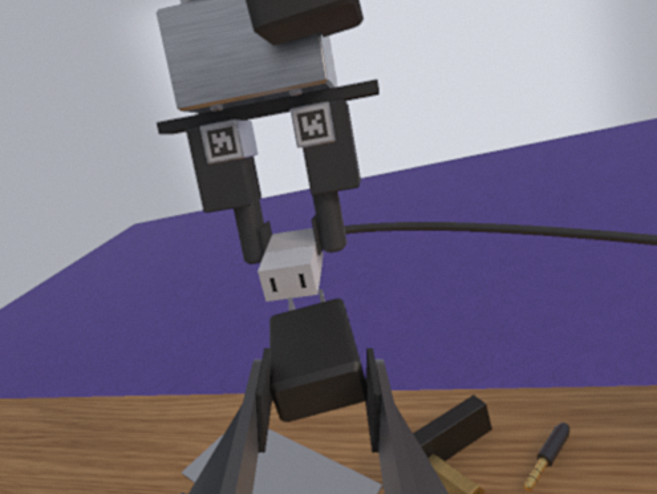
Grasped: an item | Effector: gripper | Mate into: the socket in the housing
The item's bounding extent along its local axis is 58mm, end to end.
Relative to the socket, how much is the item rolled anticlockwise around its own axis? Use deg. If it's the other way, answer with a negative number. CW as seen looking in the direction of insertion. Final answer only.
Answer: 2.6
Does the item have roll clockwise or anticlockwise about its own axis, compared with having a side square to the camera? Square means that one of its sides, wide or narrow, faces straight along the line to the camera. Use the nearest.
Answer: Anticlockwise
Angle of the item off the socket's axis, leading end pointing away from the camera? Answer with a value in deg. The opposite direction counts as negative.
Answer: 3.5
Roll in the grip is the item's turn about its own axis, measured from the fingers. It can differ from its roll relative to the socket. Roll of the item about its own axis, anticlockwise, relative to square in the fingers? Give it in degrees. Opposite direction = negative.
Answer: 14.0
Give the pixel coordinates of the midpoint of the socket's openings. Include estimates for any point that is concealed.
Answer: (287,282)
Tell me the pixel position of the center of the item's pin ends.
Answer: (306,299)
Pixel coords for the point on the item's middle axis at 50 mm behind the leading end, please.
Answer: (318,378)
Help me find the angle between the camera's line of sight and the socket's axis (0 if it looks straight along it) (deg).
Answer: 30.2°
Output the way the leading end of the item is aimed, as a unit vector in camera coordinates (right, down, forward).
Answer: [-0.09, -0.35, 0.93]
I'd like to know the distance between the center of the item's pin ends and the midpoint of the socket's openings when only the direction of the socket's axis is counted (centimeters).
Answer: 0.90 cm
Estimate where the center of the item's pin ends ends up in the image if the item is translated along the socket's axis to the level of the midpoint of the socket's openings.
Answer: (308,288)
